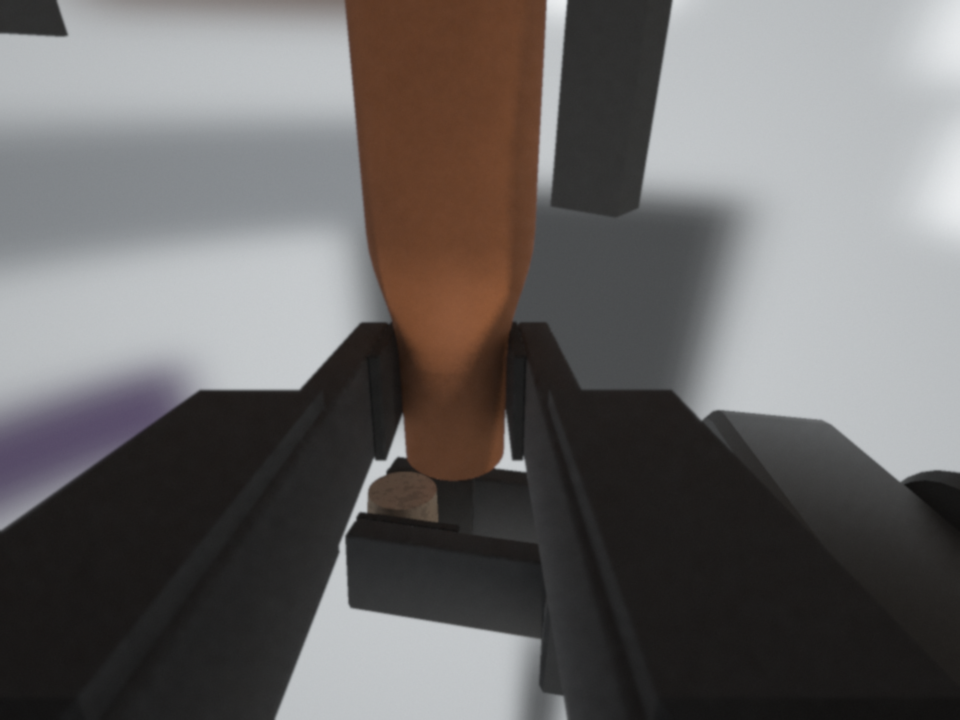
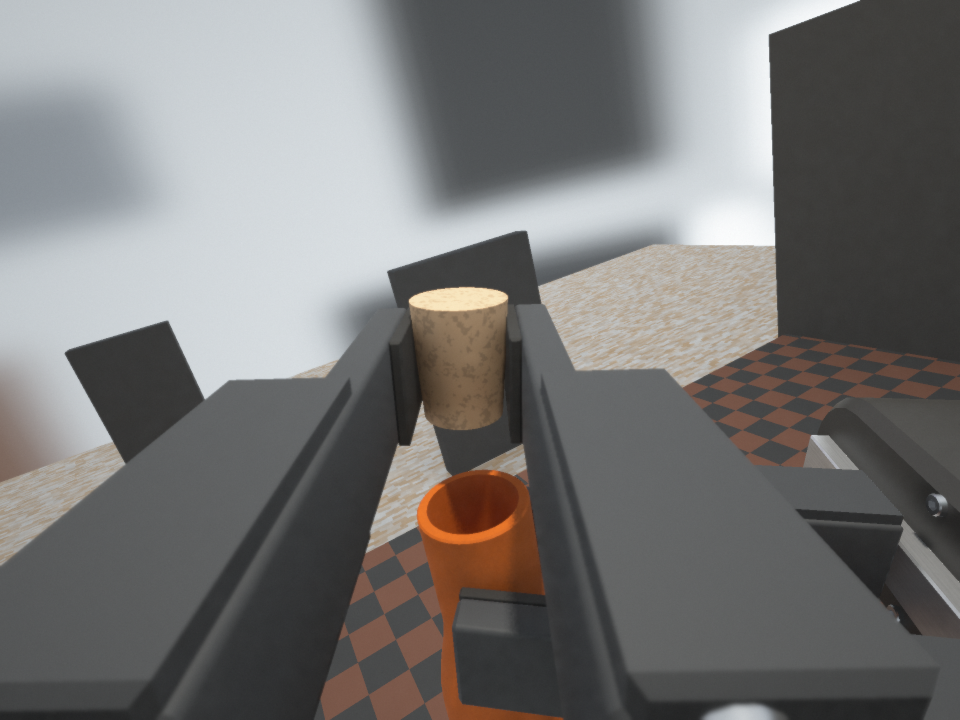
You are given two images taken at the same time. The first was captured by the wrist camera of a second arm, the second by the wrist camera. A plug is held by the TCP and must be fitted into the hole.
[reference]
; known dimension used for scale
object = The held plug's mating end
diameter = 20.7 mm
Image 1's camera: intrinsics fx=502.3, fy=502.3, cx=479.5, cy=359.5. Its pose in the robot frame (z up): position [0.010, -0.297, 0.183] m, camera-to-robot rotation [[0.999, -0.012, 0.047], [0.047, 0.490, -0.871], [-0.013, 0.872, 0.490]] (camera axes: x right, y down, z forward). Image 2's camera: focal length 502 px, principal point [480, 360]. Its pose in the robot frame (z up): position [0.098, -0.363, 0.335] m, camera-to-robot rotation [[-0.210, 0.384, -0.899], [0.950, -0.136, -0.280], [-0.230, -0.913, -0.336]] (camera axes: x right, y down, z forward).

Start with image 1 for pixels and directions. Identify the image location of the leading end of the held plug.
[402, 489]
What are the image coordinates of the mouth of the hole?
[455, 449]
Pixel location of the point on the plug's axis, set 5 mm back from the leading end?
[402, 504]
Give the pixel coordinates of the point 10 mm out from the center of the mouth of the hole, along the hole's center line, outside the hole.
[455, 480]
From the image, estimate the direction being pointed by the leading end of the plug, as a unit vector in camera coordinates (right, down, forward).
[0.04, -0.95, -0.31]
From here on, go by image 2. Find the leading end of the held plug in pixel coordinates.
[463, 411]
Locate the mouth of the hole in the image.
[472, 501]
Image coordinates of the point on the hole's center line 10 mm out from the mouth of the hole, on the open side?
[464, 464]
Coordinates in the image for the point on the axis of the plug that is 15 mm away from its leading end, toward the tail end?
[461, 353]
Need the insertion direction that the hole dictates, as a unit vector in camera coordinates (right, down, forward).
[0.17, 0.92, 0.36]
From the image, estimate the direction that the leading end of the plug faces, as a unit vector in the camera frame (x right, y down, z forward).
[0.03, 0.94, 0.35]
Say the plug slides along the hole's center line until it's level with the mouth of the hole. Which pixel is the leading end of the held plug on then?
[474, 464]
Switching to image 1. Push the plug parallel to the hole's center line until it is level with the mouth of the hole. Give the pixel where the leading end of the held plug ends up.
[398, 444]
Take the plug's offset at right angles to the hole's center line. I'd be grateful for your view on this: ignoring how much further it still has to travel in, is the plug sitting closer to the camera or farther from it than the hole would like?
farther
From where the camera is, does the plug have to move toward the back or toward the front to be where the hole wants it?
front
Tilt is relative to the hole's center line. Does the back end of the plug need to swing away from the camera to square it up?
Yes
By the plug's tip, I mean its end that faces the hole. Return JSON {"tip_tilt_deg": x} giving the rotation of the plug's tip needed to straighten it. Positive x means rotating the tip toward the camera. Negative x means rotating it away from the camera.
{"tip_tilt_deg": 7}
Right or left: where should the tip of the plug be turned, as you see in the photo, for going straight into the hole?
left
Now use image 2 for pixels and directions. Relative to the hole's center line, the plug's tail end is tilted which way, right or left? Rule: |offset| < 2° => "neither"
Right
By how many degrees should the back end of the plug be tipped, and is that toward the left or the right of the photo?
8°, toward the left.
